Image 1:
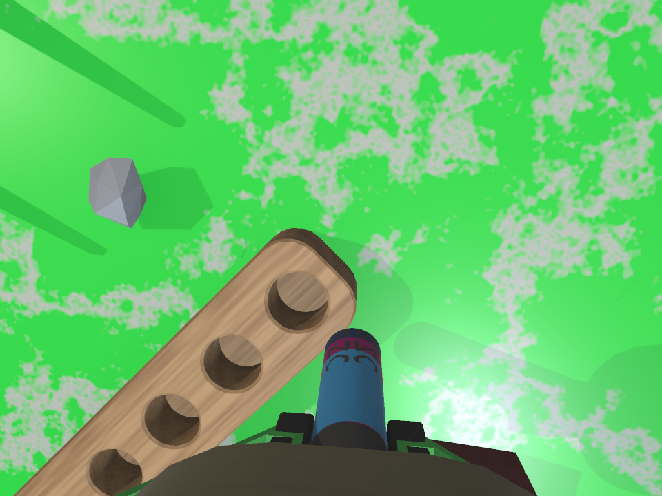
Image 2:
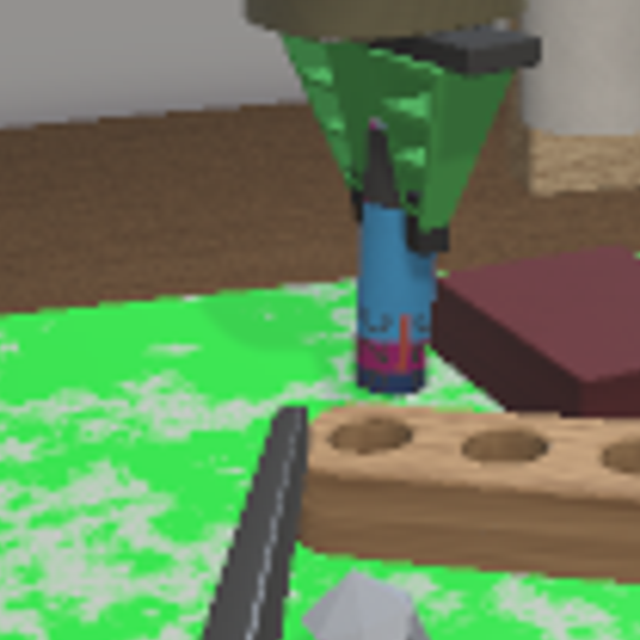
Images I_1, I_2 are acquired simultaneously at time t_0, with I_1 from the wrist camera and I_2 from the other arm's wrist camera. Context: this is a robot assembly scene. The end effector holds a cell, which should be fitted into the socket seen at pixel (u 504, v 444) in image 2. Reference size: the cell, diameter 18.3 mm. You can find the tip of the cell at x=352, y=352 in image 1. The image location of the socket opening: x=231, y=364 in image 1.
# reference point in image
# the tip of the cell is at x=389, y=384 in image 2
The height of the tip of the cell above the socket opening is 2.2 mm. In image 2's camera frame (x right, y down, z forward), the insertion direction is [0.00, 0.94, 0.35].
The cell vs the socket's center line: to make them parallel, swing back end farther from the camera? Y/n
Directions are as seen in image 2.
no

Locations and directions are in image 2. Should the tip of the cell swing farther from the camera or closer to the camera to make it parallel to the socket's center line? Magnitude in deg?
farther, 4°

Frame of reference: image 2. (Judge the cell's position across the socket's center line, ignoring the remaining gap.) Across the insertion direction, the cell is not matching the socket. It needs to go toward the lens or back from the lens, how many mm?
Toward the lens, 31.8 mm.

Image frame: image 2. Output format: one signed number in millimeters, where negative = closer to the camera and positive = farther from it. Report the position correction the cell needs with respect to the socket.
-31.8

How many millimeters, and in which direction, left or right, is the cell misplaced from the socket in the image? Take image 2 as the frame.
26.8 mm, left

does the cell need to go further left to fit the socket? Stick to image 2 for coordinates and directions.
no

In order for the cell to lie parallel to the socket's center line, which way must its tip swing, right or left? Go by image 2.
right

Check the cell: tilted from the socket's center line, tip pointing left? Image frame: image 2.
yes
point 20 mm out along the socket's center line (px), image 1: x=214, y=393
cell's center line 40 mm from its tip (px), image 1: x=349, y=435
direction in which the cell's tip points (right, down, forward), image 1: [0.06, -0.31, 0.95]
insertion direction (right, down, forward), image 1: [0.06, -0.20, 0.98]
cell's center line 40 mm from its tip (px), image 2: x=399, y=226
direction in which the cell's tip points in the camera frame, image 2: [-0.09, 0.95, 0.29]
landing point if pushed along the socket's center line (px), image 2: x=389, y=392
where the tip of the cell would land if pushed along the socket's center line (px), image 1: x=352, y=349

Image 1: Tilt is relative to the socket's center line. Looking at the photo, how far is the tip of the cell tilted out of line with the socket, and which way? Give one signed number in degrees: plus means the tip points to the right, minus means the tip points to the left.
-2°

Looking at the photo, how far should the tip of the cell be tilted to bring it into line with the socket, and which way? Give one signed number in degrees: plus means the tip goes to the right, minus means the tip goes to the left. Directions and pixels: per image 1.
2°
